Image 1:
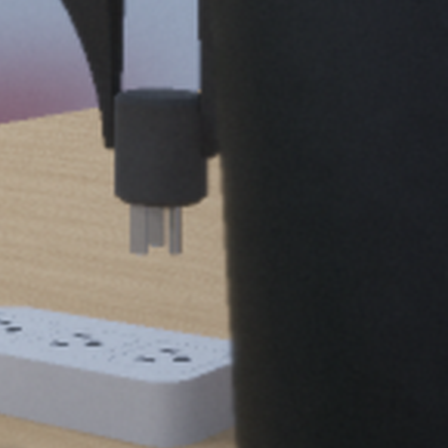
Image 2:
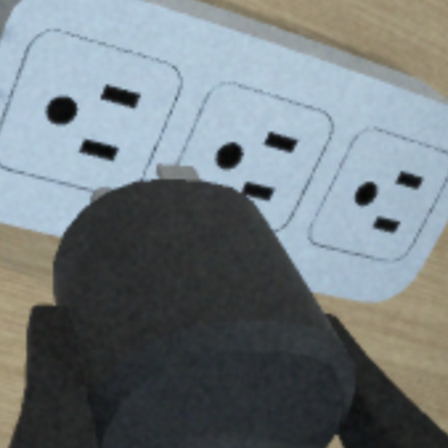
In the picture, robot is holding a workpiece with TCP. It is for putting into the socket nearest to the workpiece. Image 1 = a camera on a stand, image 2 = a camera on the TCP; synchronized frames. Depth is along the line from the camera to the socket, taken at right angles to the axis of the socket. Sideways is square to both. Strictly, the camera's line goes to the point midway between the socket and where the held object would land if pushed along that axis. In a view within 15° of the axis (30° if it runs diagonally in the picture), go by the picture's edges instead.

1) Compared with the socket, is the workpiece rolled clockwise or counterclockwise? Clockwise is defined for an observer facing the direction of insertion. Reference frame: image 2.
counterclockwise
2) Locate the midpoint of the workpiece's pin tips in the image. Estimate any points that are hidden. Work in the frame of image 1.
(160, 252)
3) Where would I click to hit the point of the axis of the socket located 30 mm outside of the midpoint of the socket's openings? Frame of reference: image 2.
(121, 185)
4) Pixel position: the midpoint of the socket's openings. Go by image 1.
(168, 357)
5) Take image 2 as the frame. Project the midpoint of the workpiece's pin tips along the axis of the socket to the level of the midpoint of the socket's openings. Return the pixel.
(92, 112)
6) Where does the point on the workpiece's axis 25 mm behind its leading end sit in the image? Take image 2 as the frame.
(170, 283)
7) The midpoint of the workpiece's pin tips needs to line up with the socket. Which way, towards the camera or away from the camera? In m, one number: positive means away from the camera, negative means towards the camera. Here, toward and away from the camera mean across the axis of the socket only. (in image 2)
0.0007
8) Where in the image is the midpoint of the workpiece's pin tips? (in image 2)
(137, 199)
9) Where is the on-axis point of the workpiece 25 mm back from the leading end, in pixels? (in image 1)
(160, 181)
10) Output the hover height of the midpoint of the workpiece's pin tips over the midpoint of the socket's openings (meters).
0.0377
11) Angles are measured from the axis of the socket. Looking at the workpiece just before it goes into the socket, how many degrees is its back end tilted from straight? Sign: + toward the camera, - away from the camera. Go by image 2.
+2.0°
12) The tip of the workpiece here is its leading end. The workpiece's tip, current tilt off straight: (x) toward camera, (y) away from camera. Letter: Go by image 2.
y
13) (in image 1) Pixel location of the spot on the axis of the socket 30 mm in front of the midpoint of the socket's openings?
(165, 273)
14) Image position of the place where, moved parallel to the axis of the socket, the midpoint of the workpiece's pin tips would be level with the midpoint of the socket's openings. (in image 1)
(165, 358)
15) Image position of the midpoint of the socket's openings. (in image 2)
(87, 117)
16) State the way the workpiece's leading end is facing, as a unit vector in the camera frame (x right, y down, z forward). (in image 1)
[0.00, 1.00, 0.08]
